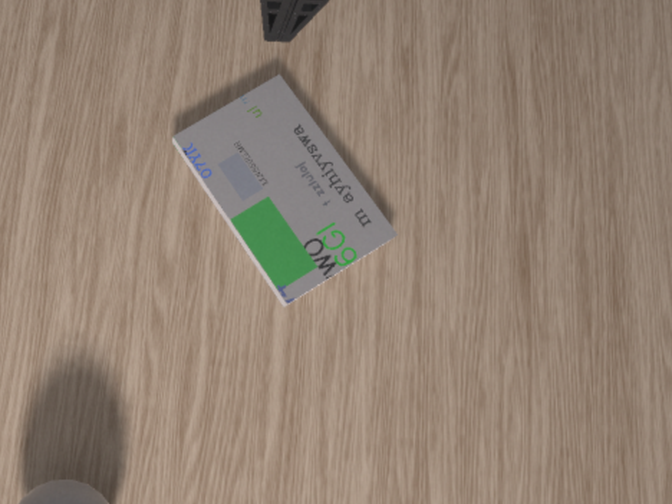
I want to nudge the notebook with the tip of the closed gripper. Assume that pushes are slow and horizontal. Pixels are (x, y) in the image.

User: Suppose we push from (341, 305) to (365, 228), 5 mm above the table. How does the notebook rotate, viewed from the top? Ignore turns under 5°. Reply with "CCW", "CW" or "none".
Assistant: CCW
